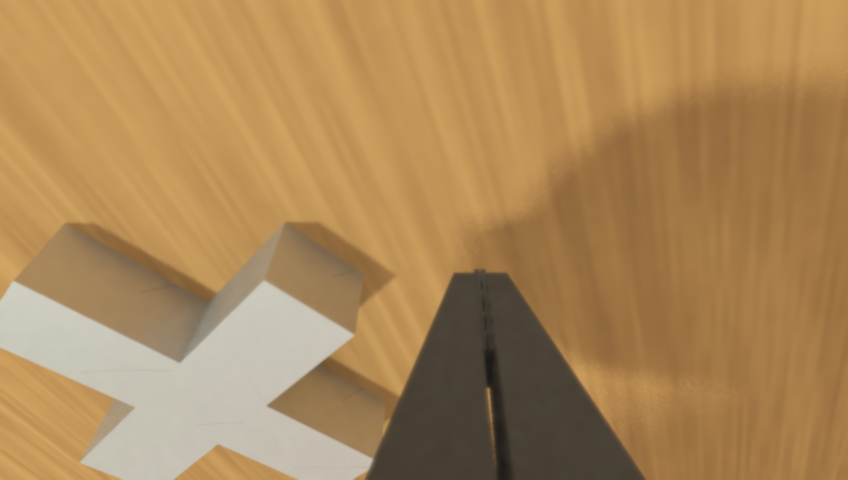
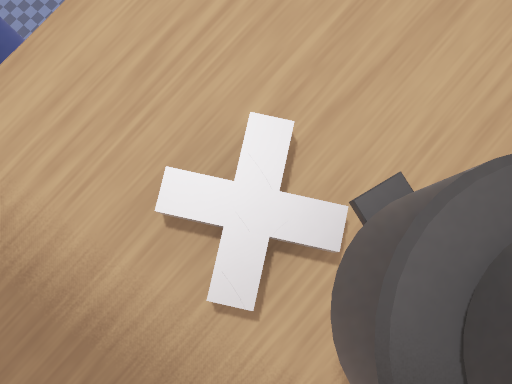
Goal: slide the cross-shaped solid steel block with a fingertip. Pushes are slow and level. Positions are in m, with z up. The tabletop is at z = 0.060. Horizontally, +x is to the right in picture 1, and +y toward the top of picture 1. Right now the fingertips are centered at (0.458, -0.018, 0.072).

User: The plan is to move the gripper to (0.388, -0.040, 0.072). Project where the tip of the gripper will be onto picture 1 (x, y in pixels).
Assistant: (179, 353)

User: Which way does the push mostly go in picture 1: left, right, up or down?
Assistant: left

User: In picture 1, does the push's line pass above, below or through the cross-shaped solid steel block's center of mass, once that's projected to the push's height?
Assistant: Above it

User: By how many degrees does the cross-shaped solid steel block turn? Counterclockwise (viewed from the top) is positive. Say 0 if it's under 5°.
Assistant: 36
